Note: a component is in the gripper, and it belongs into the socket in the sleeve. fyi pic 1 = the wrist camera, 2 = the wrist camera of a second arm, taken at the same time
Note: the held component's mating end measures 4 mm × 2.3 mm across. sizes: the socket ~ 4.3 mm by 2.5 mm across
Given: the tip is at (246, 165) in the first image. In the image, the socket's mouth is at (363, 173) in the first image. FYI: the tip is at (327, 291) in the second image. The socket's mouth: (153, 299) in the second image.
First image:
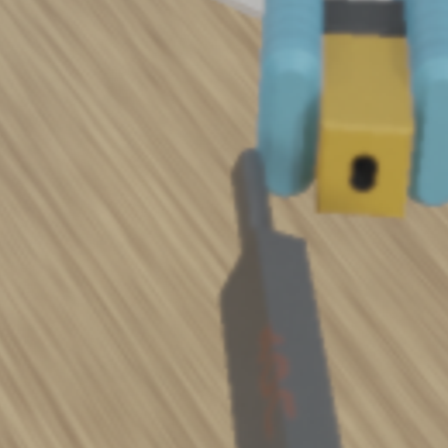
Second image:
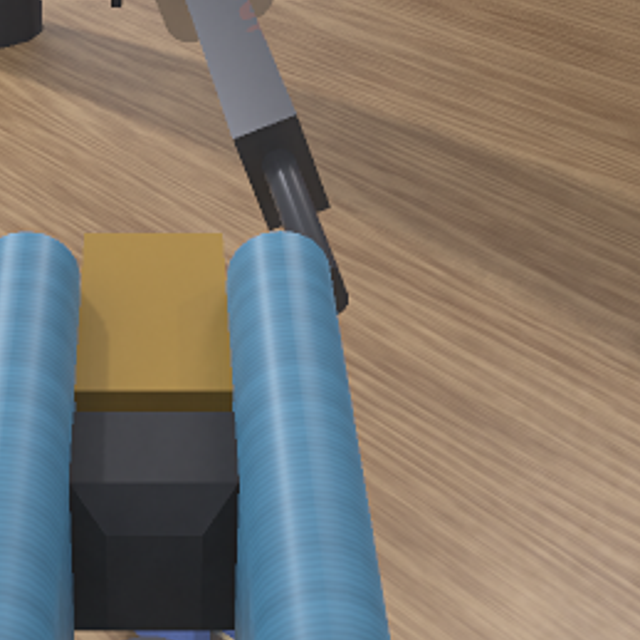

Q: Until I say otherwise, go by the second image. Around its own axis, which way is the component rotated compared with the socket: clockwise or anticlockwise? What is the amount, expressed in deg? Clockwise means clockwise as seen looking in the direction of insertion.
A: Clockwise, 20°
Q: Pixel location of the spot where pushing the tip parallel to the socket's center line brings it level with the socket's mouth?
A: (327, 294)
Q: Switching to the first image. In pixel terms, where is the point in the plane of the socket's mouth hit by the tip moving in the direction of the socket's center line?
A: (246, 163)
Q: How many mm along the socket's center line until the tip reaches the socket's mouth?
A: 0.3 mm
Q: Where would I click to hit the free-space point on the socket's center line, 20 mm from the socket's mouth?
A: (368, 320)
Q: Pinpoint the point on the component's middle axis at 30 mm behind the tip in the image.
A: (280, 400)
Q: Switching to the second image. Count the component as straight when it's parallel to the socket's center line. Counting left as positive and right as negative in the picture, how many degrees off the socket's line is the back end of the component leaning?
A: 7°
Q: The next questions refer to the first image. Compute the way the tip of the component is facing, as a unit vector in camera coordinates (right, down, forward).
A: [-0.07, -0.44, 0.89]
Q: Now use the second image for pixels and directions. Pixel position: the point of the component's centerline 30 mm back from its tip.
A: (243, 70)
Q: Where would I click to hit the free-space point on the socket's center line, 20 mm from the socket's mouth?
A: (153, 137)
